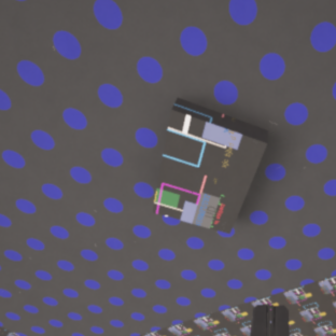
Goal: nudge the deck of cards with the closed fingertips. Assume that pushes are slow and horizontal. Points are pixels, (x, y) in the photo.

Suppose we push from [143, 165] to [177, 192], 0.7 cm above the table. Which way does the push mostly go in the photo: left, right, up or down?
right

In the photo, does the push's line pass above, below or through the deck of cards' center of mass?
Below it

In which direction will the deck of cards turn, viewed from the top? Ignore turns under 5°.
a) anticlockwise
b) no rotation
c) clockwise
a
